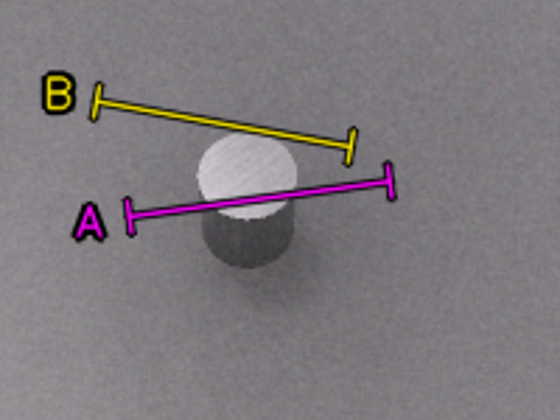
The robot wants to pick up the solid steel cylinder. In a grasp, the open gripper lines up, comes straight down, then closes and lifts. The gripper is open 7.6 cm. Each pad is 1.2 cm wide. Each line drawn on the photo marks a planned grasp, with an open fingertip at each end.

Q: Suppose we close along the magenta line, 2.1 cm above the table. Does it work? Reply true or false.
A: true
